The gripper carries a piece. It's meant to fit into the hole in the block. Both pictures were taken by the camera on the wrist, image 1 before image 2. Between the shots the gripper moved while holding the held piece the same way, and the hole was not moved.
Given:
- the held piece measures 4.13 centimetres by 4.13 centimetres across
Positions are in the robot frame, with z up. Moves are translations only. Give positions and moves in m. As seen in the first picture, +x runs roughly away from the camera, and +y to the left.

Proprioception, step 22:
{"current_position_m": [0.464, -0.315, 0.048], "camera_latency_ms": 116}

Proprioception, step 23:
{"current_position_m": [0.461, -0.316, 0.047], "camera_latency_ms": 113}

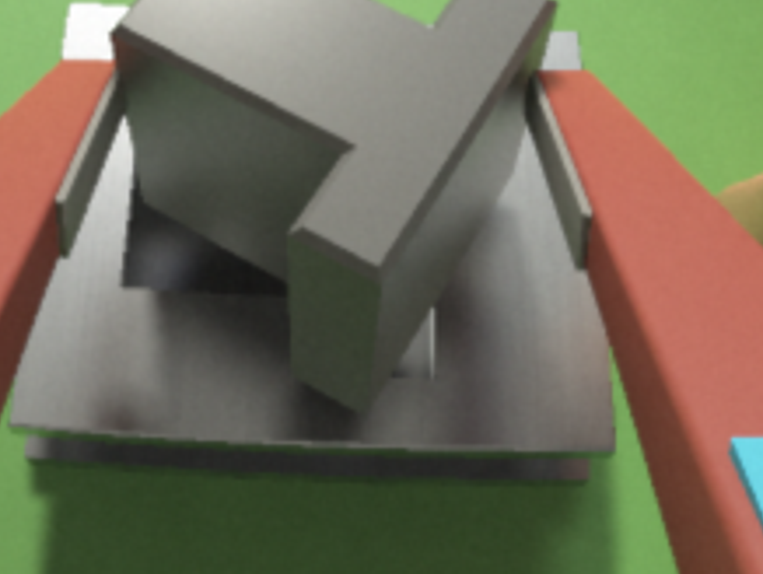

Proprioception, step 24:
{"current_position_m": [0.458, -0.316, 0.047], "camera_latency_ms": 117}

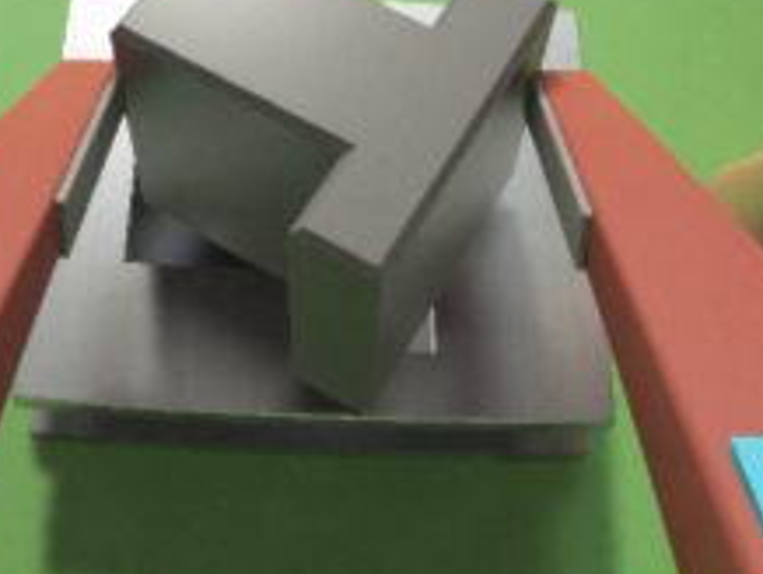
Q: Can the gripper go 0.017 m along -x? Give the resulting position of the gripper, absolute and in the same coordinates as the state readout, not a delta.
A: [0.441, -0.316, 0.047]
